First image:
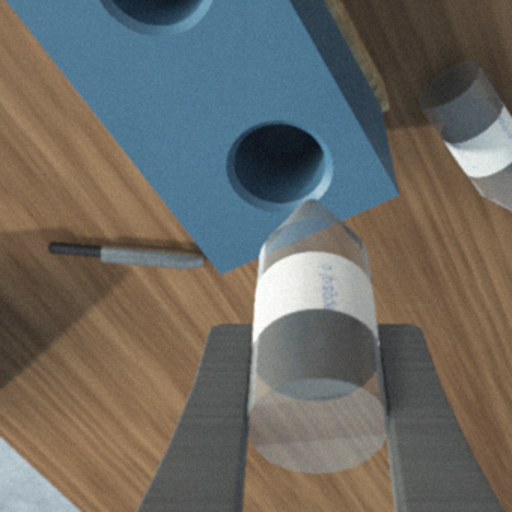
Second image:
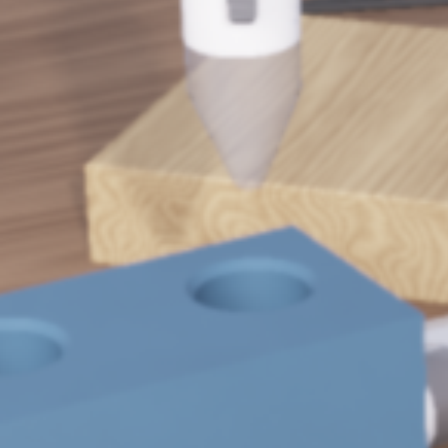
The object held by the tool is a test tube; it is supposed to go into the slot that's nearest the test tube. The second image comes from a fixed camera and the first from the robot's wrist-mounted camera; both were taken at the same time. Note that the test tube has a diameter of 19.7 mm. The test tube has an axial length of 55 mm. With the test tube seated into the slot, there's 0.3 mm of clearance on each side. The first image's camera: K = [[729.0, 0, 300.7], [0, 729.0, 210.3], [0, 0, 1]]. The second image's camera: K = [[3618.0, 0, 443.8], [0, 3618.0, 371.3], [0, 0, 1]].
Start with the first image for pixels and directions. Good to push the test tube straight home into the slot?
No. Move the test tube 7.0 mm left. Then slide it straight in.
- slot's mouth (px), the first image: (279, 168)
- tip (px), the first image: (312, 209)
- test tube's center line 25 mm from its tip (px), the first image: (314, 289)
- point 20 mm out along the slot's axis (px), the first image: (277, 220)
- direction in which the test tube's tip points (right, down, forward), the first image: [0.00, -0.56, 0.83]
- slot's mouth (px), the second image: (252, 284)
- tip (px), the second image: (249, 184)
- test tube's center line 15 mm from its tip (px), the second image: (245, 103)
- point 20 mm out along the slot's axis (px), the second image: (247, 178)
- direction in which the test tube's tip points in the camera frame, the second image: [0.02, 0.91, 0.42]
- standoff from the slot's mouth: 16.1 mm
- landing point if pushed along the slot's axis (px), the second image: (252, 268)
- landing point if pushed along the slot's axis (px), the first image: (311, 168)
